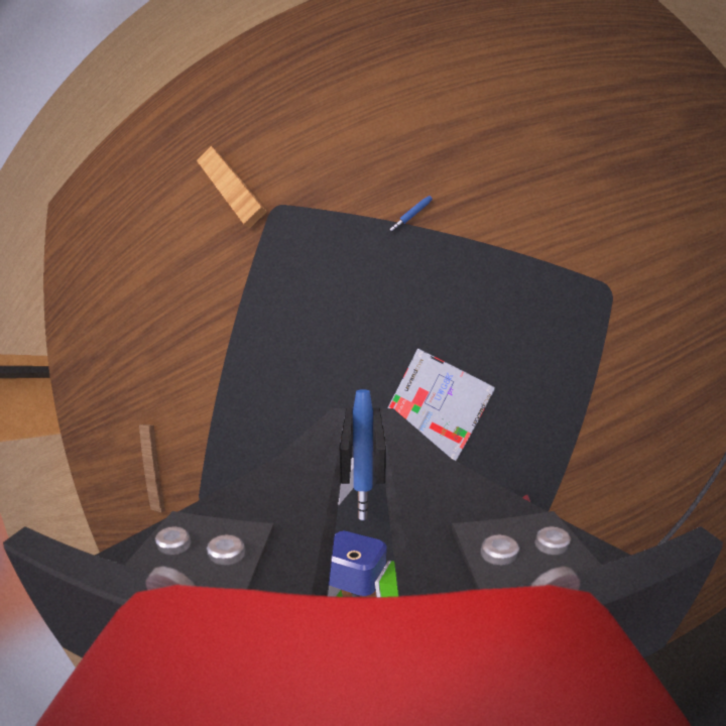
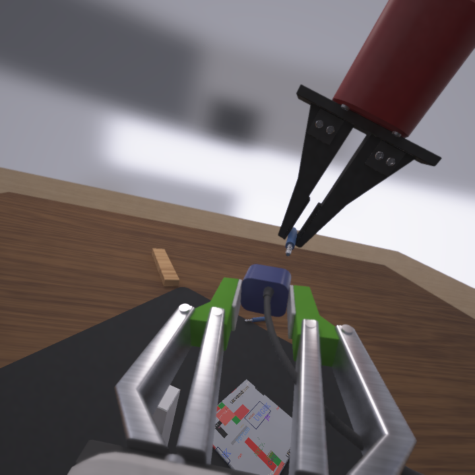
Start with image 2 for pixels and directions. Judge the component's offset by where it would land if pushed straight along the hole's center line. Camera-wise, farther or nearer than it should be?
Nearer

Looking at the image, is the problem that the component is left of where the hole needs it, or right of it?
It's right of it.

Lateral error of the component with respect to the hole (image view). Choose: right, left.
Right
